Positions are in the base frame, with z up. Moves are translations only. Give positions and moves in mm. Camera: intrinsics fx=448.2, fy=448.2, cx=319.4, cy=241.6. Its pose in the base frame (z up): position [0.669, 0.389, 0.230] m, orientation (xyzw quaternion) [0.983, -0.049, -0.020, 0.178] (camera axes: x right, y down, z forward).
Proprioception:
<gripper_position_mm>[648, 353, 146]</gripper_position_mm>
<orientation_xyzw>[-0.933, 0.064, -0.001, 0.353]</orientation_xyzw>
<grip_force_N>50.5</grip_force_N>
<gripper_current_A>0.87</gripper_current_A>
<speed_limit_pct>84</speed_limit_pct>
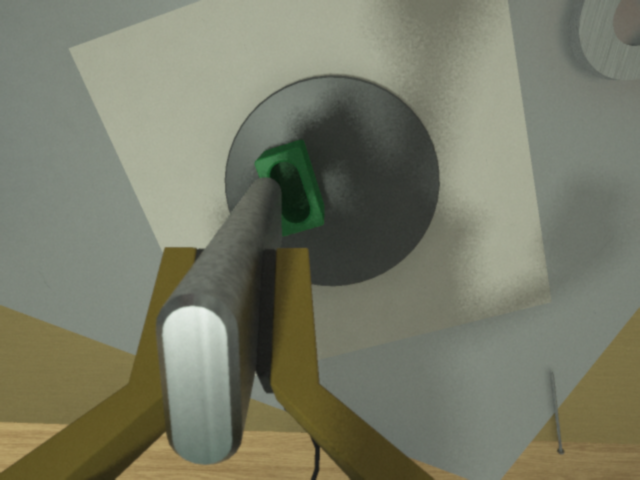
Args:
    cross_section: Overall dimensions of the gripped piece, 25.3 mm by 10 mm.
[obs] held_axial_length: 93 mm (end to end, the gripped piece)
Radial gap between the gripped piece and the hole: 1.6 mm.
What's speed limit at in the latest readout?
84%

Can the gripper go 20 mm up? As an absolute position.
[648, 353, 166]

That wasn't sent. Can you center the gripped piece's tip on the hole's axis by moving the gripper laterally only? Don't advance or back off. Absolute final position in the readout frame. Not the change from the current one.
[650, 346, 146]
